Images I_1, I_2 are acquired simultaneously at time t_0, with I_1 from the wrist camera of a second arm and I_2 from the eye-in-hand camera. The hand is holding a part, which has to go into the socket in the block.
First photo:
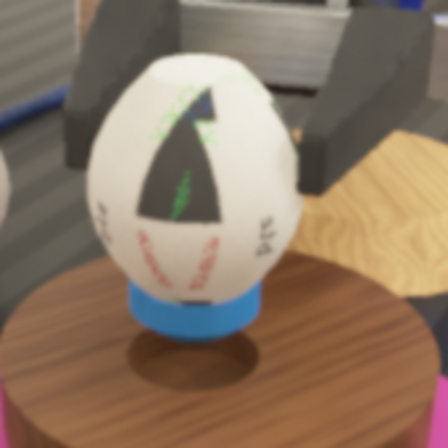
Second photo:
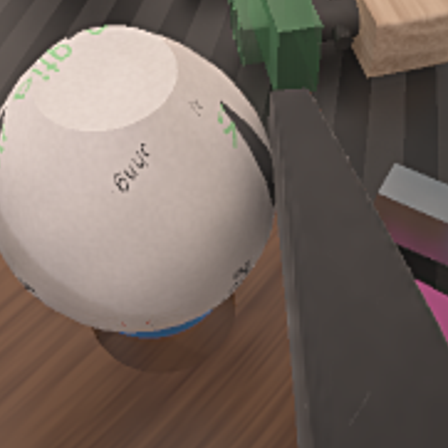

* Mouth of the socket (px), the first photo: (193, 353)
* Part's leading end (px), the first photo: (194, 323)
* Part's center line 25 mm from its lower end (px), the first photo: (195, 217)
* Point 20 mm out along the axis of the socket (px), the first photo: (194, 273)
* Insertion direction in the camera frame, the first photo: [-0.02, 0.87, 0.49]
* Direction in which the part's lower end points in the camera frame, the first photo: [-0.02, 0.87, 0.49]
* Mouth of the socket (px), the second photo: (161, 306)
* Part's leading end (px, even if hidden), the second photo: (154, 280)
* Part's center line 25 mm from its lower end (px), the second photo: (136, 211)
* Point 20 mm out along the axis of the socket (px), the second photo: (149, 260)
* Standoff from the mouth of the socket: 8.8 mm
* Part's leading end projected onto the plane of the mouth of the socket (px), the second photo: (159, 299)
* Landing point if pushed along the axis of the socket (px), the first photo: (193, 357)
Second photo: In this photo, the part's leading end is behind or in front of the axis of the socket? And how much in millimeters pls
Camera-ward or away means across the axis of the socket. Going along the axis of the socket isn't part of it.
1.5 mm behind
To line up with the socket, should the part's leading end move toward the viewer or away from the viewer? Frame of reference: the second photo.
Toward
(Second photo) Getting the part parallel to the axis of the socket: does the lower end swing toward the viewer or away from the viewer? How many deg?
0°
